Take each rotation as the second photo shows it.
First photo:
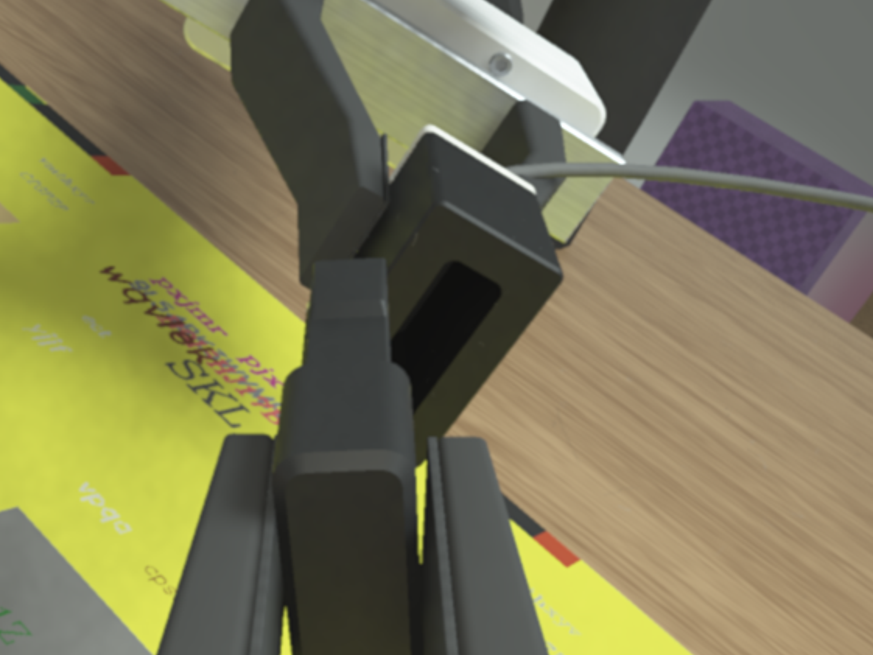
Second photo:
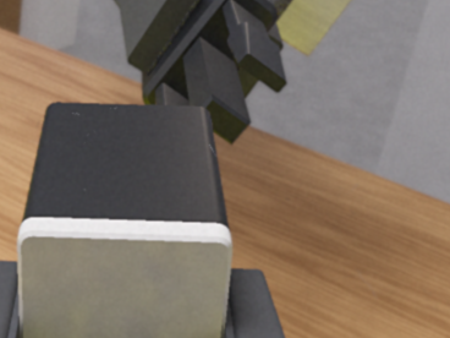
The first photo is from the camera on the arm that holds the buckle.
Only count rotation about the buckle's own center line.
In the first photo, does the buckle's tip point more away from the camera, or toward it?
away
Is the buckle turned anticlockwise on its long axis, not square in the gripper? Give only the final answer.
no
